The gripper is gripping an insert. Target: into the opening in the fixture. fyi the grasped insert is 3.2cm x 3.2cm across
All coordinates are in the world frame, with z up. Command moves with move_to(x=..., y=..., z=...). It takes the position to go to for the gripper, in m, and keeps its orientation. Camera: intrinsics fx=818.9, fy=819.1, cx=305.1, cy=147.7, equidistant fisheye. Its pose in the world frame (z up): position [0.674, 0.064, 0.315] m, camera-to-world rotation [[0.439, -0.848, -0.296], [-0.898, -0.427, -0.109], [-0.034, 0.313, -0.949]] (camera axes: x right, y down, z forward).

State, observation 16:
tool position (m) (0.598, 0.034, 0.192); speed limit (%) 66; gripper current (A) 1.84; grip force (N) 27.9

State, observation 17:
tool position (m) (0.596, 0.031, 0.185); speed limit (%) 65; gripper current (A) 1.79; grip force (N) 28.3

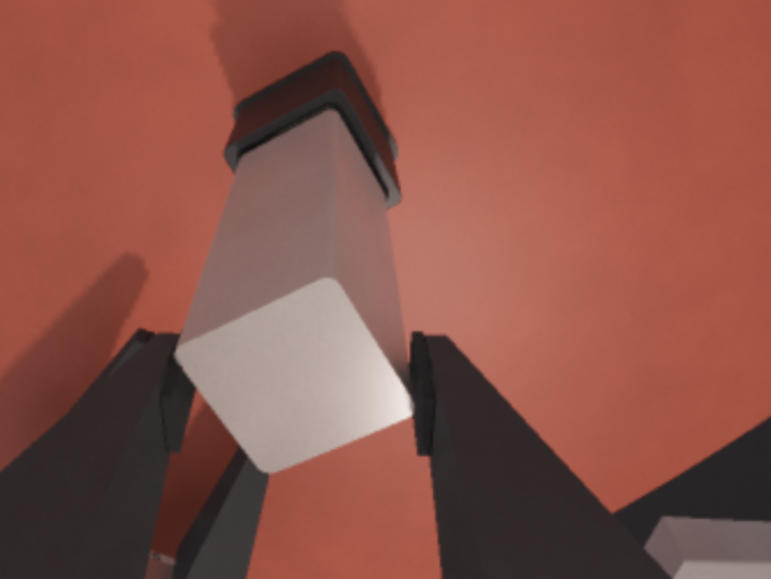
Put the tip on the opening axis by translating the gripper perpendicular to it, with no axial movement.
move_to(x=0.596, y=0.031, z=0.185)
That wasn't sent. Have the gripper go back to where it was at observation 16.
move_to(x=0.598, y=0.034, z=0.192)
